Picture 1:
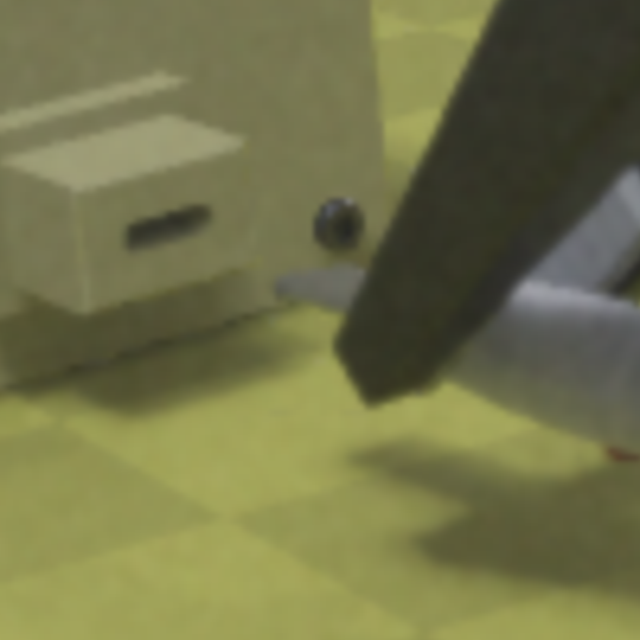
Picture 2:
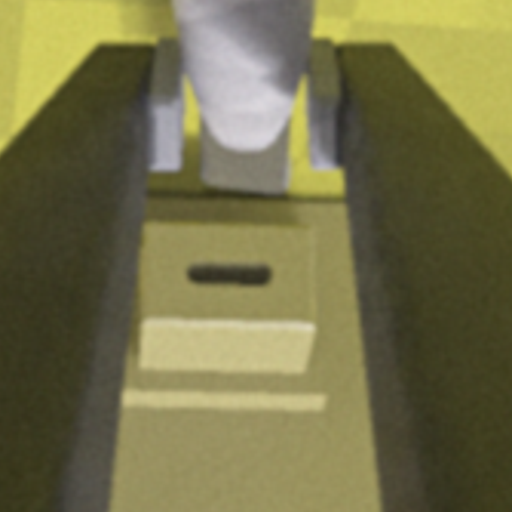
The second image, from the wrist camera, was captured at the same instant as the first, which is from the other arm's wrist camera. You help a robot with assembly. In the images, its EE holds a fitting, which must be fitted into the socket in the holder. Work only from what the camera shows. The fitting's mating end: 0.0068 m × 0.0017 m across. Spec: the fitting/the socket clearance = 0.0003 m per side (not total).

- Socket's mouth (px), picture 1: [168, 228]
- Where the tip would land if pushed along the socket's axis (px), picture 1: [168, 228]
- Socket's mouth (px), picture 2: [229, 273]
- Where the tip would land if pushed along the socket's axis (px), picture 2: [229, 273]
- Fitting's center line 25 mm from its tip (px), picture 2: [245, 22]
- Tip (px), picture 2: [245, 179]
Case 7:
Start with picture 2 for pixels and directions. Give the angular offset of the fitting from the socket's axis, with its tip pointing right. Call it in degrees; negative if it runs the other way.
3.9
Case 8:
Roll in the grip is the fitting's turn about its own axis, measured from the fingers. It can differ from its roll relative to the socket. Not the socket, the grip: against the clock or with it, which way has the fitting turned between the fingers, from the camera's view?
with
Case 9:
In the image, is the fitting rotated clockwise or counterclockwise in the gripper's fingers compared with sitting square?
clockwise
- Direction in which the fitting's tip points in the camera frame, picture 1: [-0.59, -0.30, 0.75]
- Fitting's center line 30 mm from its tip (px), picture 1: [609, 372]
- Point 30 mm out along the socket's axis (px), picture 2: [255, 114]
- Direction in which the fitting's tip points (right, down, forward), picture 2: [0.00, 0.50, 0.87]
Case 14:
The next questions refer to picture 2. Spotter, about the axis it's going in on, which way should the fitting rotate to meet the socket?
Counterclockwise
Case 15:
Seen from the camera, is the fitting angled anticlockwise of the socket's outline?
No
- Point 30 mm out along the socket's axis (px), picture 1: [408, 317]
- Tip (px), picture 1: [312, 281]
